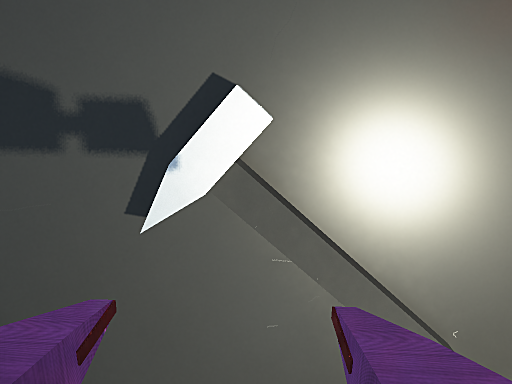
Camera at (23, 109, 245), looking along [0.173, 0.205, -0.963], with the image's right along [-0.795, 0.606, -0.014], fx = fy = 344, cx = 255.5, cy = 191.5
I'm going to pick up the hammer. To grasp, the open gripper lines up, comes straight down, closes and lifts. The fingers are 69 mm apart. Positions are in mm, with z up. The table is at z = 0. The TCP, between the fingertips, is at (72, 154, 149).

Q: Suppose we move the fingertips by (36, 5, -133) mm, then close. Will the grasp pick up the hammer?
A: No
